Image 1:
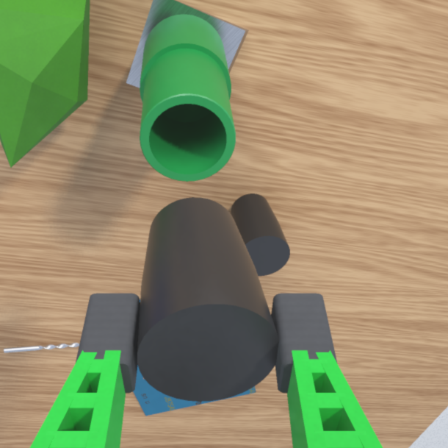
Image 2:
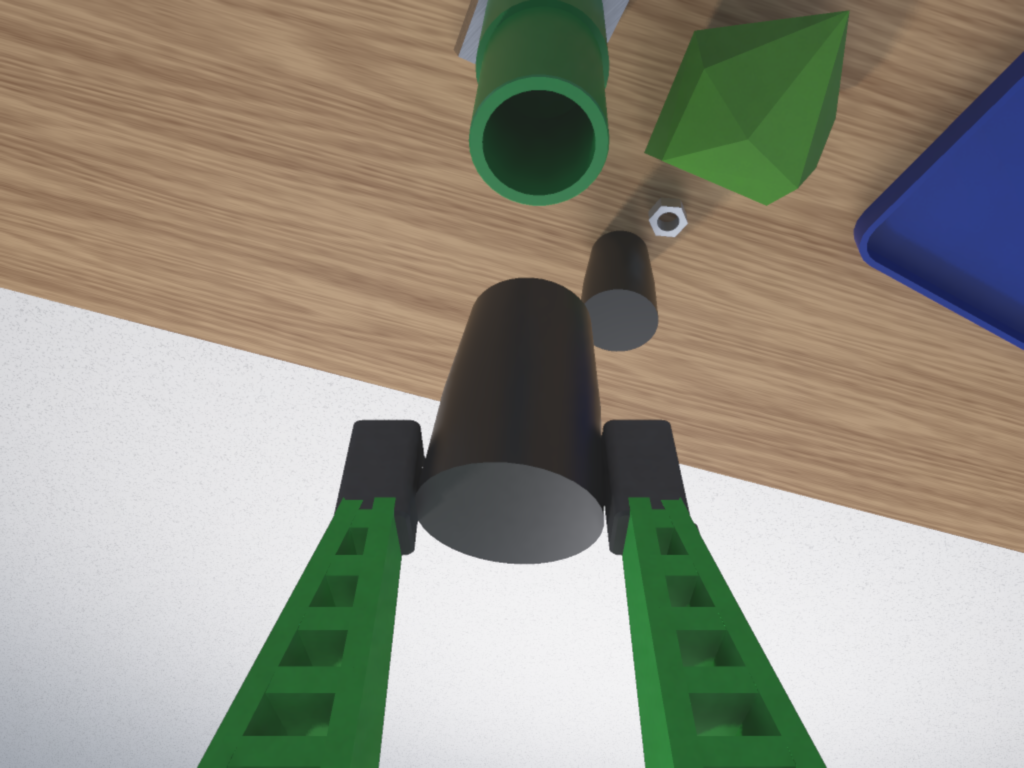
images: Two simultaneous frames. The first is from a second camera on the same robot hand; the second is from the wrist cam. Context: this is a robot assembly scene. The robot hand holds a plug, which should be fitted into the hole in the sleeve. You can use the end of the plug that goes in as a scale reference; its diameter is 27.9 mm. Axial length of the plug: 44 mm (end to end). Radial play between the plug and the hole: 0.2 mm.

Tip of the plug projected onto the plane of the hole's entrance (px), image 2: (537, 163)
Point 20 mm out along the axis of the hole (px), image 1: (189, 169)
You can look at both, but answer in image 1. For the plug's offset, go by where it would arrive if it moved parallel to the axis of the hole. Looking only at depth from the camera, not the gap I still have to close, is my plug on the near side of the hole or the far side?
It's on the near side.
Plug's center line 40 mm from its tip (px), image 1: (207, 344)
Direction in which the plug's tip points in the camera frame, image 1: [-0.10, -0.62, 0.77]
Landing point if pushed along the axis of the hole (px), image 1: (188, 128)
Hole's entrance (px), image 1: (188, 140)
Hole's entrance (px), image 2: (538, 145)
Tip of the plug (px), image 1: (193, 234)
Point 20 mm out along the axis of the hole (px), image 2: (536, 188)
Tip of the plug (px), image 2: (530, 324)
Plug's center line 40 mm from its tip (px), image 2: (510, 498)
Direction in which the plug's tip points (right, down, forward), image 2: [0.10, -0.75, 0.66]
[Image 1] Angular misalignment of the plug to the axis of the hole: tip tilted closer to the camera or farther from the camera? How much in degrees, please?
Farther, 2°
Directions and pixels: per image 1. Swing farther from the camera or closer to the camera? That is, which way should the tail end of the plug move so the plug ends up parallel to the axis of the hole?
Farther
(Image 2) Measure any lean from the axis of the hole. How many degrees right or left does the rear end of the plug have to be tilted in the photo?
3° right.
